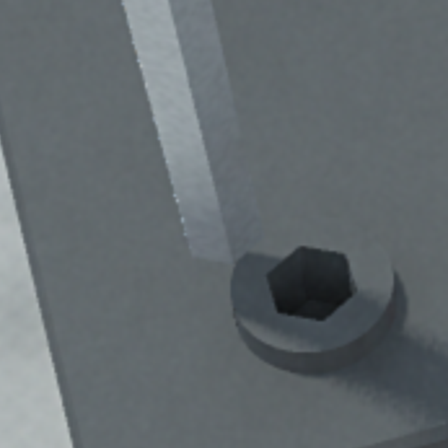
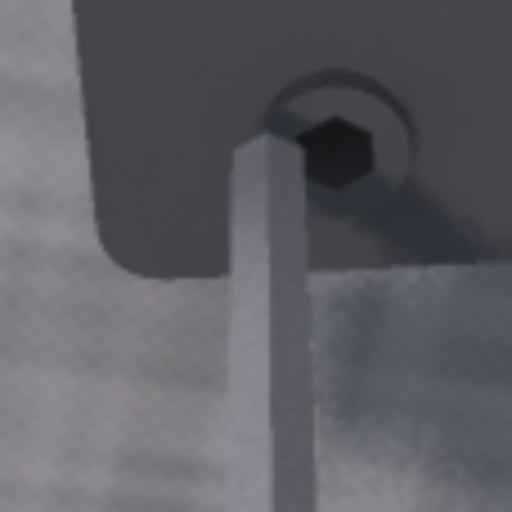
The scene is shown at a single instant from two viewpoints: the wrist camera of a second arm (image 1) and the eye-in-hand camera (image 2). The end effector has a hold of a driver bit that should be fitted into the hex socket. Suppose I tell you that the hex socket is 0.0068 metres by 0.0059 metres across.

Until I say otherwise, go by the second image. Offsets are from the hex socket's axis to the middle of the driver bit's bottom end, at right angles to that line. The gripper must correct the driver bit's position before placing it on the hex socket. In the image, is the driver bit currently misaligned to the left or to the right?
To the left

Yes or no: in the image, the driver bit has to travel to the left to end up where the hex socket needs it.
No

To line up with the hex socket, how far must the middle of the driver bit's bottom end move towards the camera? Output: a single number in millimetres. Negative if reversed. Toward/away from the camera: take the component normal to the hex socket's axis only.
-2.5

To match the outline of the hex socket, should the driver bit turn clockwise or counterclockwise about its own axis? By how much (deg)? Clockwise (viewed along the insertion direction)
0°

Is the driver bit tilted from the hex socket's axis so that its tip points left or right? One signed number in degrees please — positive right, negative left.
1

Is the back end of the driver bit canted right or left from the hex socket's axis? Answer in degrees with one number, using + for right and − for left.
-1
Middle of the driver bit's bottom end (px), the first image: [224, 233]
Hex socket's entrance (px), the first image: [311, 283]
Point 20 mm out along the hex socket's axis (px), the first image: [281, 112]
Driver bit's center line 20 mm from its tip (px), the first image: [179, 54]
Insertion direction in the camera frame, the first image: [0.04, 0.57, 0.82]
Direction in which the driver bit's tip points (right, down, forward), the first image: [0.05, 0.57, 0.82]
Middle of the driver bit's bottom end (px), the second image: [268, 164]
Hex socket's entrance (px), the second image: [335, 153]
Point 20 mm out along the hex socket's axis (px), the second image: [349, 296]
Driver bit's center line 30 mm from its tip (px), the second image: [272, 404]
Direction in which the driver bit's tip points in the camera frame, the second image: [-0.12, -0.54, 0.83]
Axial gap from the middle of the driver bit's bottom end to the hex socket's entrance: 5.3 mm
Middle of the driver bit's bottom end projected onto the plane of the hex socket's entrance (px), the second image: [267, 129]
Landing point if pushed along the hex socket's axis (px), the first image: [233, 275]
